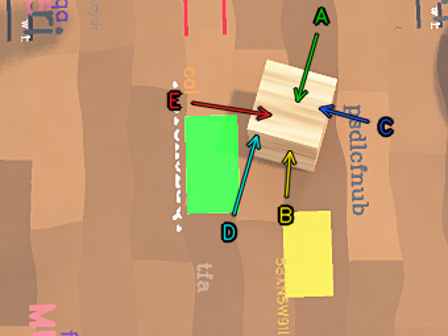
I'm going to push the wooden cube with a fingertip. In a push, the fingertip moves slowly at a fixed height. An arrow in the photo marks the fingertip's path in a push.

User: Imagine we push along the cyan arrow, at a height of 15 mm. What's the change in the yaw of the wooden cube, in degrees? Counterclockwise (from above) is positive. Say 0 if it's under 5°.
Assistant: -28
